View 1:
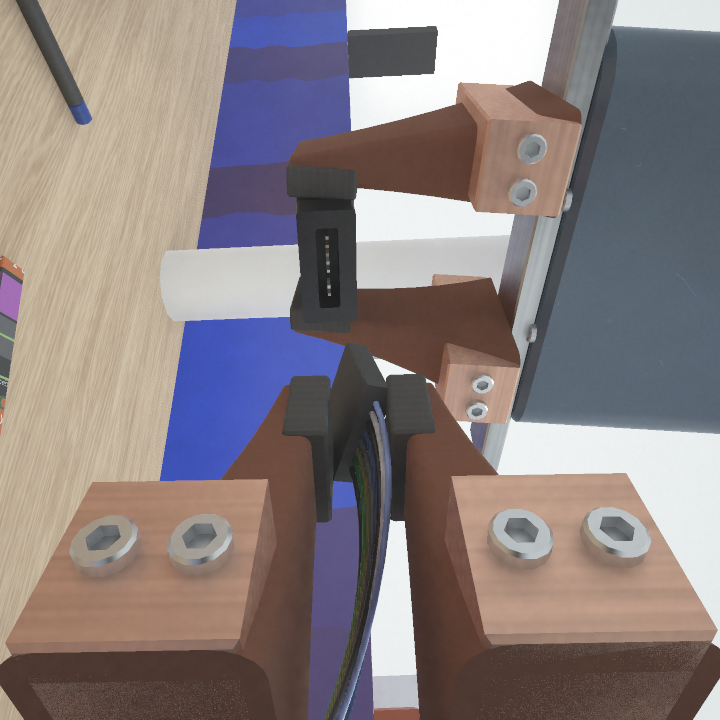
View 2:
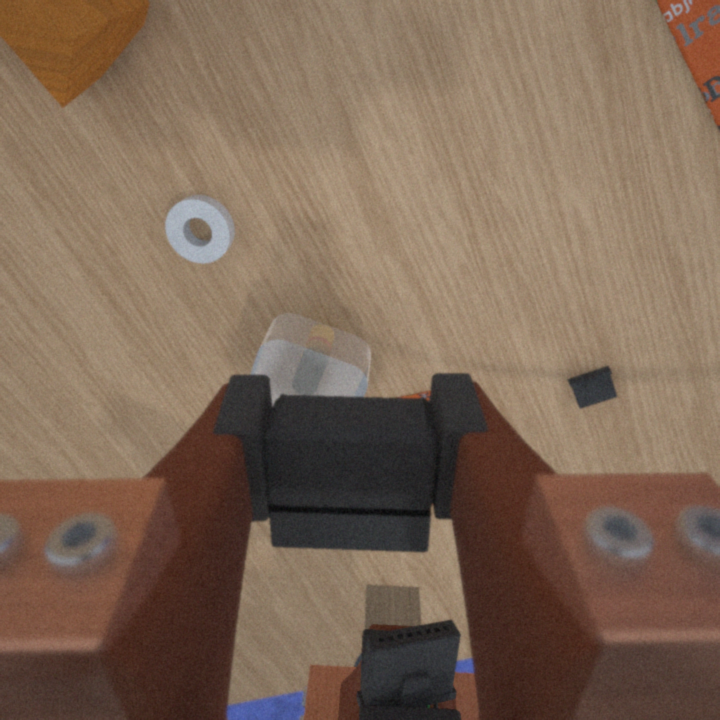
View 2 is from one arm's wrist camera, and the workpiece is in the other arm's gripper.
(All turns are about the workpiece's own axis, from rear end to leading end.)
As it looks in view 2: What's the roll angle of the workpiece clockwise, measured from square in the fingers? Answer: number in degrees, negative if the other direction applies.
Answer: -18
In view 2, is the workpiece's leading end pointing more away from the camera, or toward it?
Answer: toward
